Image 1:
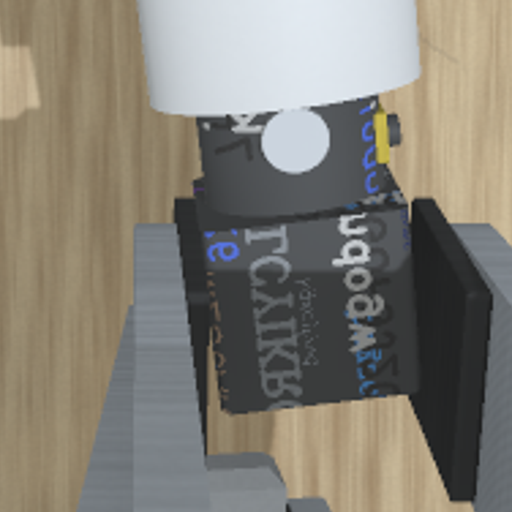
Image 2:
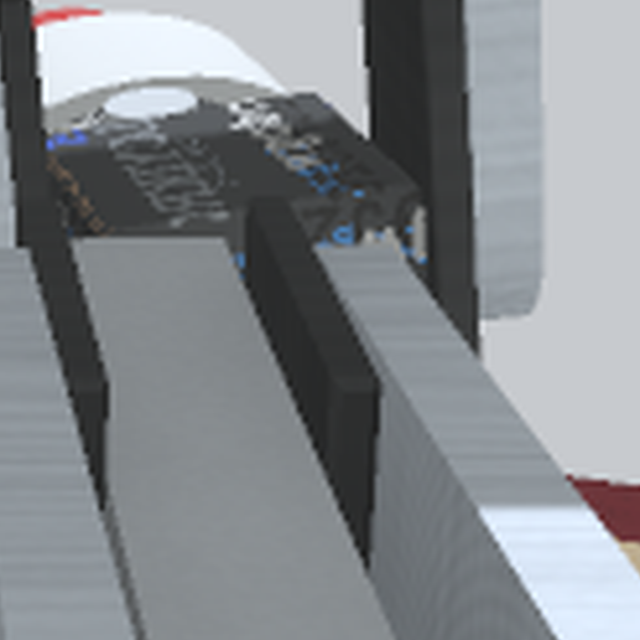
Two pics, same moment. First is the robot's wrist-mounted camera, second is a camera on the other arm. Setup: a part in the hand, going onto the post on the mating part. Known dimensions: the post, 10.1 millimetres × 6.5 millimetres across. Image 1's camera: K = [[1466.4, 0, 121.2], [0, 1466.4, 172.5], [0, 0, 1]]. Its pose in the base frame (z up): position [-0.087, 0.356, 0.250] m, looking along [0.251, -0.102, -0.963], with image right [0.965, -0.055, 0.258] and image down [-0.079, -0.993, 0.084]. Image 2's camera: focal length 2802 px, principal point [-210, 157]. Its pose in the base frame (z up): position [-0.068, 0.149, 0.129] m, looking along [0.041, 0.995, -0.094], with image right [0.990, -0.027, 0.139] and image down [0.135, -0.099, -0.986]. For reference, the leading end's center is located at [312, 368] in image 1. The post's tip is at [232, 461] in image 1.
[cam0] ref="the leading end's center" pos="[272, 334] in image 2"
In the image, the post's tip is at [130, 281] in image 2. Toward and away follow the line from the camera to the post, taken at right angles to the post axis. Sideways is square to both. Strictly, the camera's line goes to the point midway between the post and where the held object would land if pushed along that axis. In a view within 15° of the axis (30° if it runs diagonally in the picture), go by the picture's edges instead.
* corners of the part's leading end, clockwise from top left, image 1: [212, 346], [394, 324], [424, 393], [222, 417]
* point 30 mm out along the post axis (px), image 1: [240, 185]
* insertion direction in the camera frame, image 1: [0.00, 0.95, 0.31]
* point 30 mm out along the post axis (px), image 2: [81, 127]
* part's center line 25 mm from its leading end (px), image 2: [167, 205]
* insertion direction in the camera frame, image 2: [0.00, 0.31, -0.95]
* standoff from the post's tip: 7.0 mm
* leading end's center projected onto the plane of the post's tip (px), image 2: [291, 378]
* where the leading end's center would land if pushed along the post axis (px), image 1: [309, 427]
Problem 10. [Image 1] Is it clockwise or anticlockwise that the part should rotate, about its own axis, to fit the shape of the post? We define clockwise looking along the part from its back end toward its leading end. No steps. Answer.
anticlockwise
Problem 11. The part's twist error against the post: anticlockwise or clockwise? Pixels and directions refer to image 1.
The twist error is clockwise.
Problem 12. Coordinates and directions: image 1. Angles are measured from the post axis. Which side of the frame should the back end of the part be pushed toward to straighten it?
Right
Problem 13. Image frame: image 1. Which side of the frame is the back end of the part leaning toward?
Left
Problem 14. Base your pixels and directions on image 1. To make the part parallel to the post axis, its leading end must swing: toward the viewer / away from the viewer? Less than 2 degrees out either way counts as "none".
none
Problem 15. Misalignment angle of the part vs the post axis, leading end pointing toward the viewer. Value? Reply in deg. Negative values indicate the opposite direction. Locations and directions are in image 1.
-1.4
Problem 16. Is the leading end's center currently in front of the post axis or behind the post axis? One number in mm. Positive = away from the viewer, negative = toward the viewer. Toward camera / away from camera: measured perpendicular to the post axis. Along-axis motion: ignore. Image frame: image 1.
8.3
